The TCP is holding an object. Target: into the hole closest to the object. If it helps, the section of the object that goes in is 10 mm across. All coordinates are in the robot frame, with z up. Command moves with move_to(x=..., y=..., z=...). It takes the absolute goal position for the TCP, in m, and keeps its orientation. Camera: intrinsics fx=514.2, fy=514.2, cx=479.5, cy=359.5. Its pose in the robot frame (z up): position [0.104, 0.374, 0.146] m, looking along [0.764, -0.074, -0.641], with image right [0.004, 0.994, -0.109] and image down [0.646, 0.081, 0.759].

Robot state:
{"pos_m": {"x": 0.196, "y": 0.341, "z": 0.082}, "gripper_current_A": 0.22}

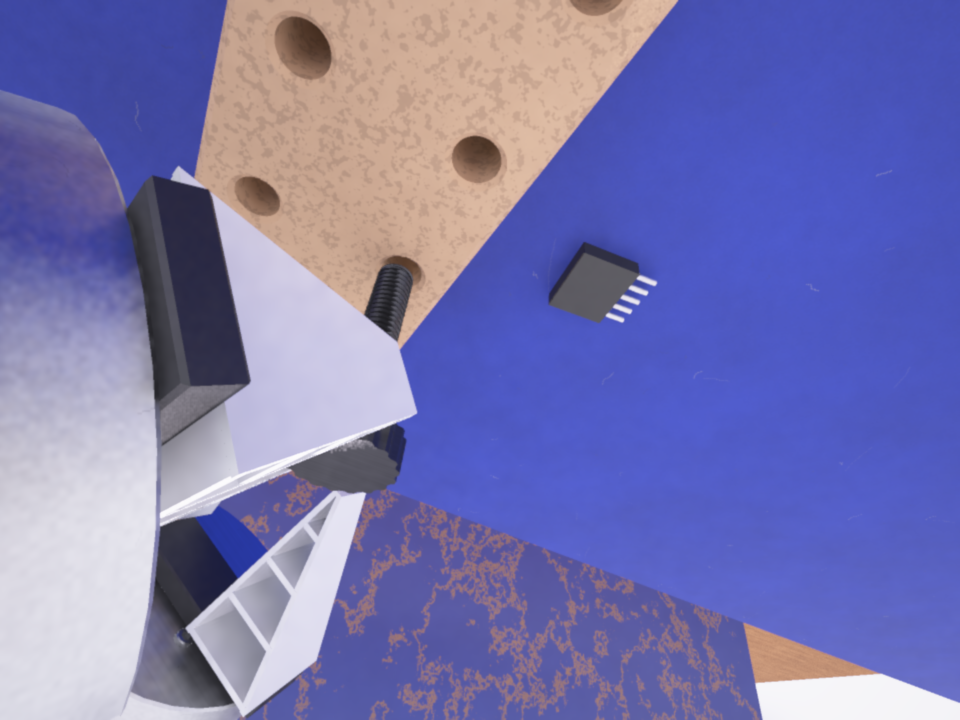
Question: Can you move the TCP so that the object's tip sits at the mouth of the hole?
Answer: move_to(x=0.198, y=0.341, z=0.079)

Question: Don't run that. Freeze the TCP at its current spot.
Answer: move_to(x=0.196, y=0.341, z=0.082)
